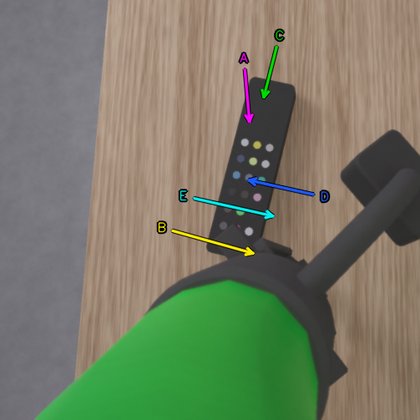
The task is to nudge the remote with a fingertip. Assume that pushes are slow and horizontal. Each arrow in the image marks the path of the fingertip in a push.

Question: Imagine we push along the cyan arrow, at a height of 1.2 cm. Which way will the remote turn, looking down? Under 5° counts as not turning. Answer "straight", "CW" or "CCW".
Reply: CCW
